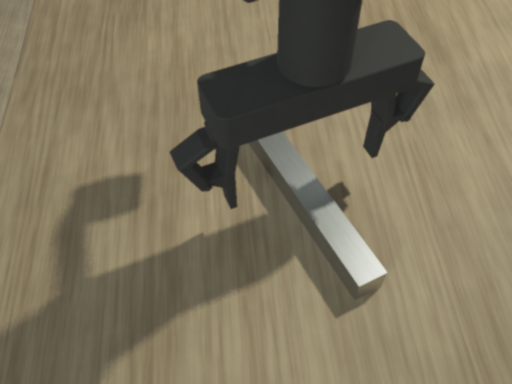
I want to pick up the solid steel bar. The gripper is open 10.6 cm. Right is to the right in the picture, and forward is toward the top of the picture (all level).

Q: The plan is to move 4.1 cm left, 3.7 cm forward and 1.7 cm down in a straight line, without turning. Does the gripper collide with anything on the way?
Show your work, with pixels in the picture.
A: Path of the gripper's tip: (302, 175) to (246, 151)
Height above the table: 2.7 cm to 1.1 cm
Nothing is in the way.
Answer: No.
